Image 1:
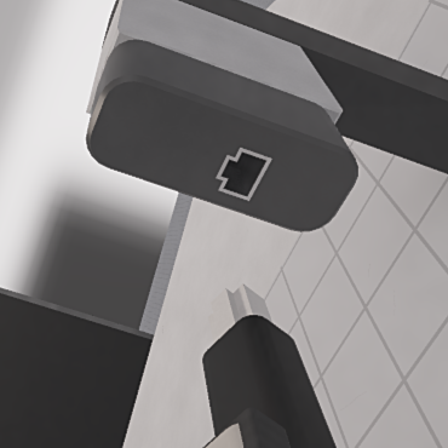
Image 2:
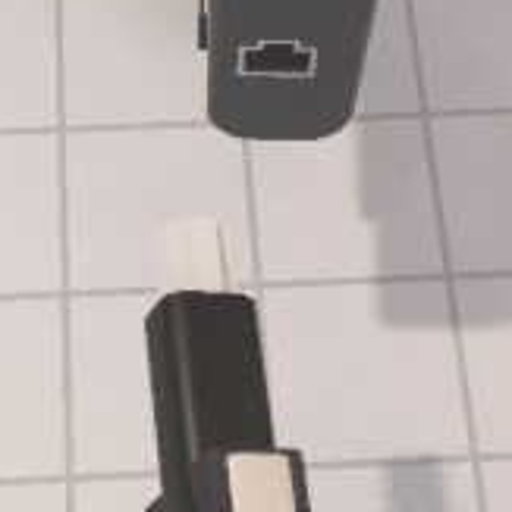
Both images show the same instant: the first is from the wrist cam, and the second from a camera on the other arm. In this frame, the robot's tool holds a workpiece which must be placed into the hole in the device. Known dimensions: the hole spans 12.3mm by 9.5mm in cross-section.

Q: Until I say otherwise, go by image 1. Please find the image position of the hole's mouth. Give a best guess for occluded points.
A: [244, 174]
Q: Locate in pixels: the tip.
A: [235, 307]
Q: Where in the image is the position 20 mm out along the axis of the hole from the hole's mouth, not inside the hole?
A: [255, 216]
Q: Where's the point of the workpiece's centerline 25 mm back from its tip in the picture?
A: [258, 388]
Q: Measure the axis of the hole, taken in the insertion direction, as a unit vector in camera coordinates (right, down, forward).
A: [0.05, -0.44, 0.90]
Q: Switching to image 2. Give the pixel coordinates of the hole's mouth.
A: [277, 61]
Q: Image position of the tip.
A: [189, 230]
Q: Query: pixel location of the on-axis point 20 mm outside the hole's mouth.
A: [278, 155]
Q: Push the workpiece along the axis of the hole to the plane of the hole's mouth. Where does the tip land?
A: [192, 59]
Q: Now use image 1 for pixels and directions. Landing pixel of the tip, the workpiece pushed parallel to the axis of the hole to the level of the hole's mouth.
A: [221, 218]
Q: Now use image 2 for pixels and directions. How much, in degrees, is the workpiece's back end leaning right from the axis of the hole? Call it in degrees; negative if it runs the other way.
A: 7
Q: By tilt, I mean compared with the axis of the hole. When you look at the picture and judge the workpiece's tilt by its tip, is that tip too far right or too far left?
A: The tip is too far left.
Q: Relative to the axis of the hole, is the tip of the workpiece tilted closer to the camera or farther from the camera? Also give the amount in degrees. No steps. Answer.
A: 0°
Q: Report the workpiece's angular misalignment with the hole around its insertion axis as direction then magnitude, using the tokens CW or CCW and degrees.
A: CW 19
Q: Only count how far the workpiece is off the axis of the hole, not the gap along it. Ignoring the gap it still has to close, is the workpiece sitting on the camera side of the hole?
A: Yes
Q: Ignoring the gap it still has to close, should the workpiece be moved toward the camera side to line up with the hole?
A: No
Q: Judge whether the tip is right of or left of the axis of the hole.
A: left
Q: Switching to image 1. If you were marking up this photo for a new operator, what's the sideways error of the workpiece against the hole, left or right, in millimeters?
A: Left, 8.8 mm
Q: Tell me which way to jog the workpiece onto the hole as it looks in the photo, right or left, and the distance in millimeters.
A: Right, 8.8 millimeters
